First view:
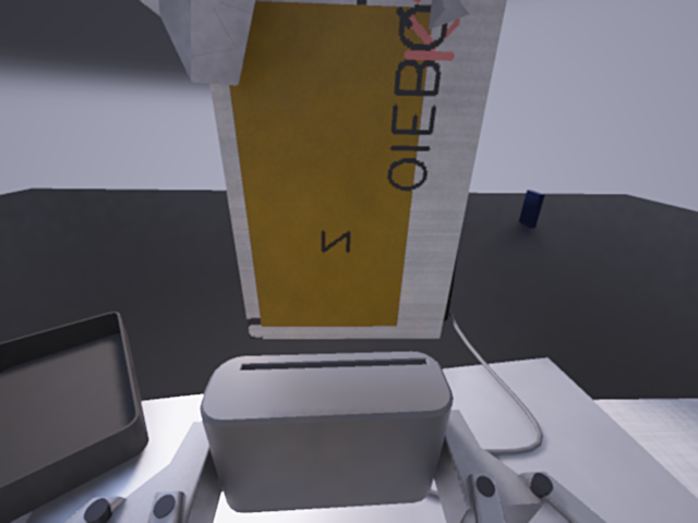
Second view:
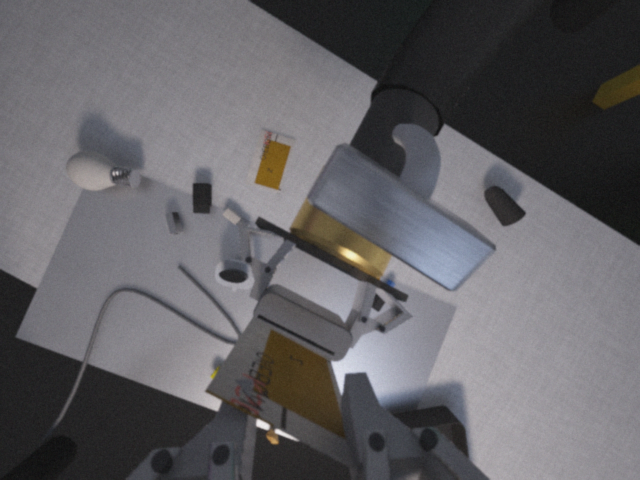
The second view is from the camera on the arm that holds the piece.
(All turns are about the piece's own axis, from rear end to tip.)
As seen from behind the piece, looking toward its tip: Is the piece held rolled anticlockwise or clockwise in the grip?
clockwise
